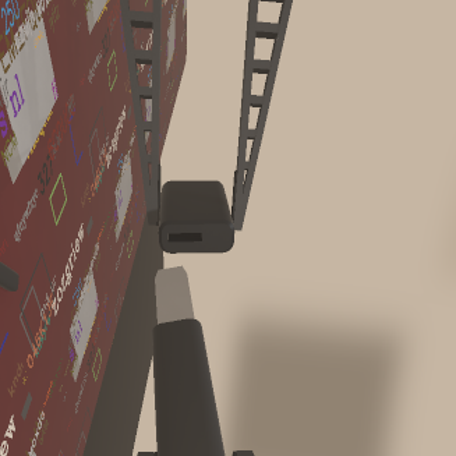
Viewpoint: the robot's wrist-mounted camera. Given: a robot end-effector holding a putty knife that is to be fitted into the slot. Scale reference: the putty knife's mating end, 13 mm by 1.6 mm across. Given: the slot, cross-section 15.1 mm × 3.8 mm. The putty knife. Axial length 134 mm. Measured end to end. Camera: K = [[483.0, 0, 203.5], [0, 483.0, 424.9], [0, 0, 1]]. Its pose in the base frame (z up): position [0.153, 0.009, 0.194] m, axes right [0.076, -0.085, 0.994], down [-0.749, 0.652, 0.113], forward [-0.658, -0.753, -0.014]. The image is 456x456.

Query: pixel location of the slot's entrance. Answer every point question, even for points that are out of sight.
(185, 237)

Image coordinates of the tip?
(170, 268)

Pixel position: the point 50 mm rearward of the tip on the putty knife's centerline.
(178, 337)

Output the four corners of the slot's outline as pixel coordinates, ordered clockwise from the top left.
(167, 233), (202, 232), (202, 241), (168, 241)

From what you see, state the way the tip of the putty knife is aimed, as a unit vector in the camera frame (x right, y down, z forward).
[-0.10, -0.69, 0.72]

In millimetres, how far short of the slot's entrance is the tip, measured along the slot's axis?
25.0 mm

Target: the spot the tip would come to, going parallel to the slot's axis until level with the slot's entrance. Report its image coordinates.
(170, 245)

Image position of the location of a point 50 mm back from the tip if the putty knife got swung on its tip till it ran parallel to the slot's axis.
(169, 331)

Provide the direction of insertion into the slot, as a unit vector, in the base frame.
[0.00, -0.99, -0.13]

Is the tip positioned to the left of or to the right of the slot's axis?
left

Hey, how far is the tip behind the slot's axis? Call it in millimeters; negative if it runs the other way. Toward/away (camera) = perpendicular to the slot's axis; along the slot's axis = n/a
3.7

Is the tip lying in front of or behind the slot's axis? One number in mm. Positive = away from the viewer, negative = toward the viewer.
3.7

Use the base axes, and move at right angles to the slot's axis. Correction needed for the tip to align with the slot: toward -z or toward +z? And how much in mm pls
+z, 6.2 mm

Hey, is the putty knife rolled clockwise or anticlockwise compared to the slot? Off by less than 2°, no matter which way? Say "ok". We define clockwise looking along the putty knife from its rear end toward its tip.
anticlockwise

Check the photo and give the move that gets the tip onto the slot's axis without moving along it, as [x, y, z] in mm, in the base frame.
[4.0, -0.8, 6.2]

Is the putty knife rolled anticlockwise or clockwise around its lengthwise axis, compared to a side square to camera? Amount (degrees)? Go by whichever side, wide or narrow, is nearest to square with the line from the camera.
anticlockwise, 4°

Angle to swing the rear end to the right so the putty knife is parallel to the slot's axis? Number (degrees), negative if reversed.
-3

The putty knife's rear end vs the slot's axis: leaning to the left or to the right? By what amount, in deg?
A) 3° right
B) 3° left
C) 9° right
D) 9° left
A

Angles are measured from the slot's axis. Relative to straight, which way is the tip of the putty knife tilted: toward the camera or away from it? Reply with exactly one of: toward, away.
toward

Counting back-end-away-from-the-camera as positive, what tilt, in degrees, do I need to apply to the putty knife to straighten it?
-2 degrees
